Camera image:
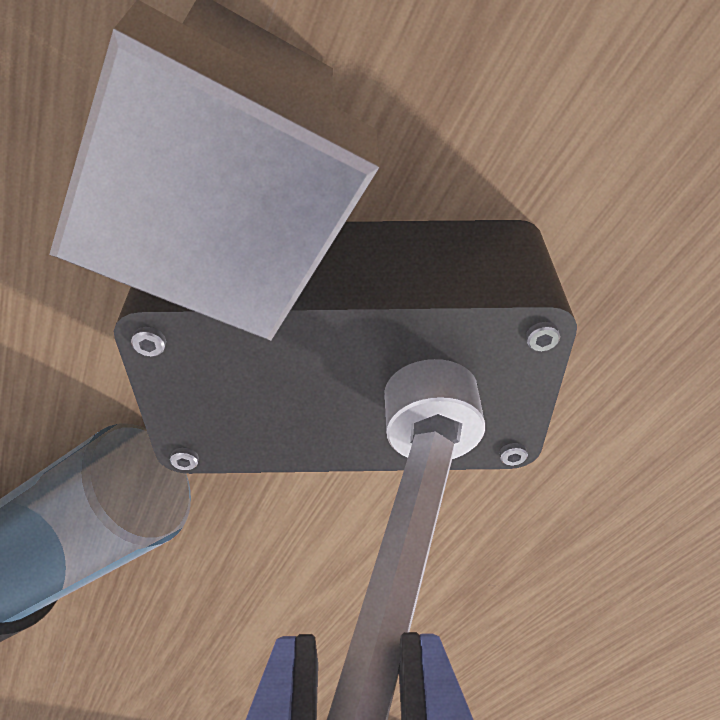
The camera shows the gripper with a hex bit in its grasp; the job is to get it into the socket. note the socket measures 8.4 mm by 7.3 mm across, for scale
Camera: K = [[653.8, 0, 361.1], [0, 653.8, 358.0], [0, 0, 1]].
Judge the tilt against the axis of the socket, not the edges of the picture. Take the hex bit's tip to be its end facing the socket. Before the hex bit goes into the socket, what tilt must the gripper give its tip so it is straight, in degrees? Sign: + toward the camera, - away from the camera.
+3°
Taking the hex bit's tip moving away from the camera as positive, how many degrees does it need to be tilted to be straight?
-3°
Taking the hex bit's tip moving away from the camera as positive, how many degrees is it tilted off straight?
3°
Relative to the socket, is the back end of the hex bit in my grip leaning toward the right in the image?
No
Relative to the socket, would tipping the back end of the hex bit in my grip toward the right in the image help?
Yes
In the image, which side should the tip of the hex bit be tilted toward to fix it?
Left
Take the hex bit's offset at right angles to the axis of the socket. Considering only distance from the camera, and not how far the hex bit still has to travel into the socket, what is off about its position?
It is too far from the camera
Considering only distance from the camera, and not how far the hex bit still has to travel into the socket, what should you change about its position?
Move it closer to the camera
